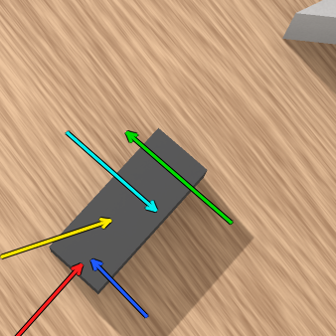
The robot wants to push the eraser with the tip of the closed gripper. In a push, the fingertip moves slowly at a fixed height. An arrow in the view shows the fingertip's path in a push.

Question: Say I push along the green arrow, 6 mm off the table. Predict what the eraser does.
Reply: It slides, and turns counterclockwise by about 50° (seen from above).
